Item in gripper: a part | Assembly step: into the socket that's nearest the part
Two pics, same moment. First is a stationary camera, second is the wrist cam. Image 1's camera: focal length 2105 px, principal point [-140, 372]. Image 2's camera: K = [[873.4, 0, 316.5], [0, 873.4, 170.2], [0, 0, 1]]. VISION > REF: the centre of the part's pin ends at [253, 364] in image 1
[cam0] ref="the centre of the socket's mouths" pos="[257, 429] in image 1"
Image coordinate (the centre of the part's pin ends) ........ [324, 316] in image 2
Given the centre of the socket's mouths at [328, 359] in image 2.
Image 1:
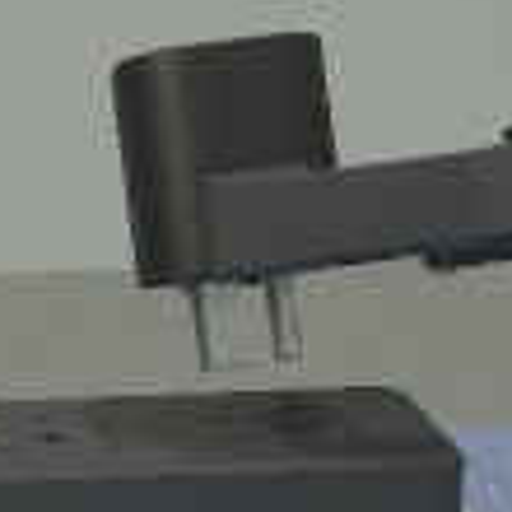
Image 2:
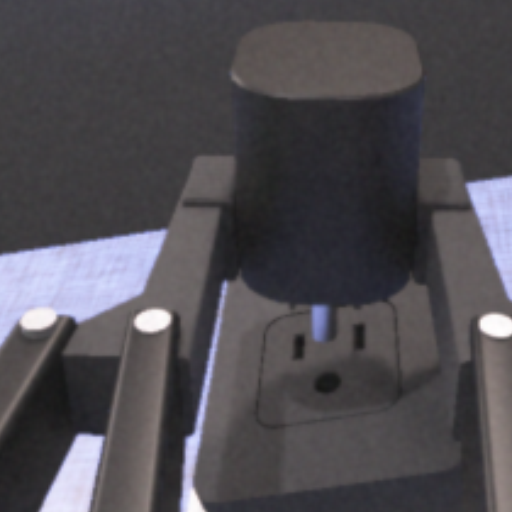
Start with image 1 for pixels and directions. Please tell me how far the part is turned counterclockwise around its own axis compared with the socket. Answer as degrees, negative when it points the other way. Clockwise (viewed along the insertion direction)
1.4
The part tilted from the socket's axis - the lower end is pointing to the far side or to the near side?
Near side
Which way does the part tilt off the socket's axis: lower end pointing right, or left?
Right
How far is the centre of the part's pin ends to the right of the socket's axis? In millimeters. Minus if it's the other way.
-1
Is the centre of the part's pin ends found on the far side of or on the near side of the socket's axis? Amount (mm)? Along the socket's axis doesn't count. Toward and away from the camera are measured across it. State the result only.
2 mm to the far side
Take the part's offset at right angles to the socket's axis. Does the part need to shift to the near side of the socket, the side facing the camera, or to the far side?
near
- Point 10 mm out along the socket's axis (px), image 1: [258, 372]
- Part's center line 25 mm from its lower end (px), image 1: [234, 219]
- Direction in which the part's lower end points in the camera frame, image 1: [0.13, 0.99, -0.01]
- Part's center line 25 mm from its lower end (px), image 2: [326, 205]
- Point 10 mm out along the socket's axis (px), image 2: [315, 323]
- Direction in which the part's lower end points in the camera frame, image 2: [-0.01, 0.88, 0.47]
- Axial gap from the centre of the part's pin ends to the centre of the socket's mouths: 11 mm
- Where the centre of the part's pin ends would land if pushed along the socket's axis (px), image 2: [338, 356]
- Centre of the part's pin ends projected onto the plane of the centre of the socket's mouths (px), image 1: [253, 426]
